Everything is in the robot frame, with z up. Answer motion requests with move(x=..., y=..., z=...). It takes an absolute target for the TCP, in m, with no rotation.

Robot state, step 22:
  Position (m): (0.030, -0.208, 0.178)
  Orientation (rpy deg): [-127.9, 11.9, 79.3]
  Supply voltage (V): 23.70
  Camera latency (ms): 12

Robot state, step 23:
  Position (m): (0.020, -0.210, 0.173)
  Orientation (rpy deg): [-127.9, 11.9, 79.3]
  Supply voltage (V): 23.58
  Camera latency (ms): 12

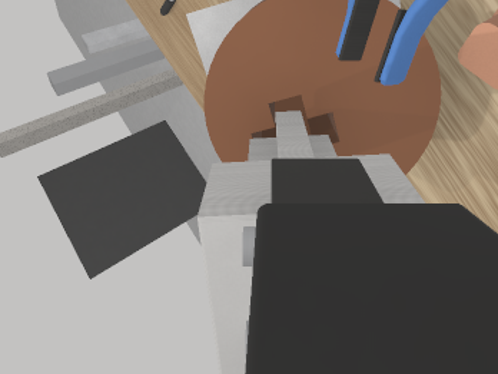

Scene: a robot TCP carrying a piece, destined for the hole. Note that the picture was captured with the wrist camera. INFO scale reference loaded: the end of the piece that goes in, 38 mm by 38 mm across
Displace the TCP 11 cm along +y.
move(x=0.020, y=-0.100, z=0.173)
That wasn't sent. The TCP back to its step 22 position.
move(x=0.030, y=-0.208, z=0.178)
